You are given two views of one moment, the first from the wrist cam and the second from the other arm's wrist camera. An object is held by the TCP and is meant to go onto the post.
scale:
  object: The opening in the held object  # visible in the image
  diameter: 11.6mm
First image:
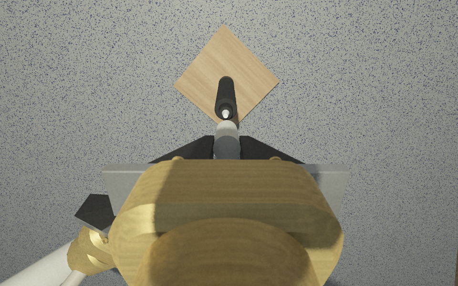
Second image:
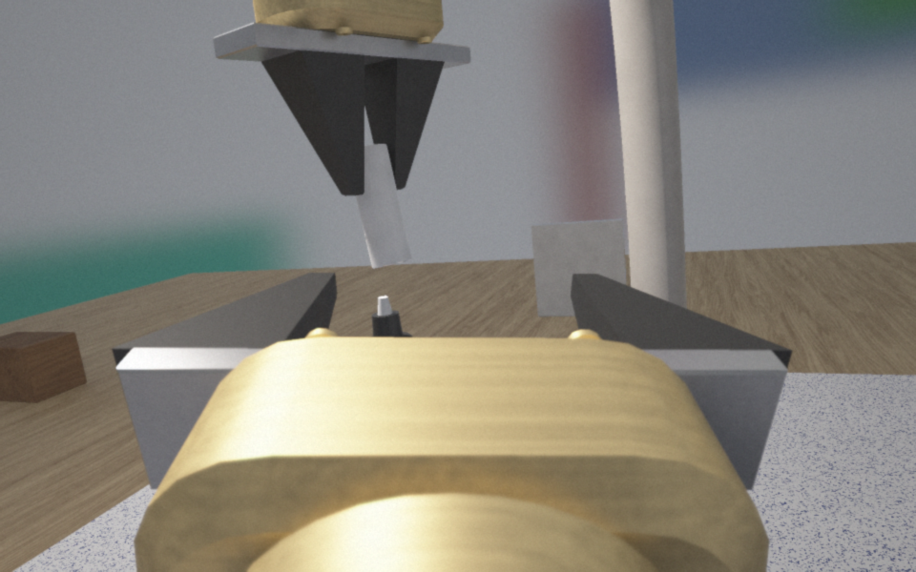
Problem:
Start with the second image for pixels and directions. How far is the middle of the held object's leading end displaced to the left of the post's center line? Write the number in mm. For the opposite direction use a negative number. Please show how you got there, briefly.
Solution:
Leading end at x=392, y=263, post at x=383, y=297
Gap along the axis ≈ 12.0 mm
Pushed straight on, it lands at x=396, y=297
Its miss has a component of 13.4 px to the right
Scale that way ≈ 2.86 px/mm
Offset = 13.4 / 2.86 = 4.7 mm
So: -4.7

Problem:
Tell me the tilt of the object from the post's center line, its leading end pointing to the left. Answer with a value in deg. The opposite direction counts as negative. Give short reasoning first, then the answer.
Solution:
Leading end at x=392, y=263
30 mm back along its center line: x=372, y=177
If it were straight, that would be at x=381, y=175
The difference has a component of 8.8 px to the left
At about 2.98 px/mm, that's 8.8 / 2.98 = 3.0 mm
Its back end leans asin(3.0 / 30) = 6° that way, so its leading end points to the right
So: -6

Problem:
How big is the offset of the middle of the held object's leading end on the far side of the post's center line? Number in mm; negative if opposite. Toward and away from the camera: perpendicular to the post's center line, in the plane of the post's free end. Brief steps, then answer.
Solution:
The second image: leading end at x=392, y=263, post at x=383, y=297
The first image: leading end at x=226, y=130, post at x=225, y=115
Let g be the gap along the axis, d the offset away from the second image's camera, and s the offset to the right in the second image
s ≈ 4.7 mm
In the second image it looks 11.0 mm out along the axis: 0.98 g + 0.2 d = 11.0
In the first image it looks 9.6 mm out along the axis: 0.32 g - 0.72 d + 0.62 s = 9.6
Solving: g = 12.0 mm, d = -3.9 mm
So: -3.9

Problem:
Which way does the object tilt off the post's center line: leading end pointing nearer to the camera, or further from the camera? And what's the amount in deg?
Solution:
7° nearer
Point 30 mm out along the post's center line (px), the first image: x=225, y=132
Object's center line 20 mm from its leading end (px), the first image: x=226, y=138
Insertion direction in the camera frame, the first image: [-0.01, -0.43, 0.90]
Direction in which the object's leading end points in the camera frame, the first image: [-0.01, -0.29, 0.96]
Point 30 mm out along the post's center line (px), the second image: x=372, y=212
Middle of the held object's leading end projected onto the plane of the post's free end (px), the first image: x=226, y=124

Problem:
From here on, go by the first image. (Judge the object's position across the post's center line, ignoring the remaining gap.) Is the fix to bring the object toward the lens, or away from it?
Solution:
Toward the lens, 6.1 mm.

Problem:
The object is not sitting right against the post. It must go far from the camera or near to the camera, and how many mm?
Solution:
Near to the camera, by 6.1 mm.
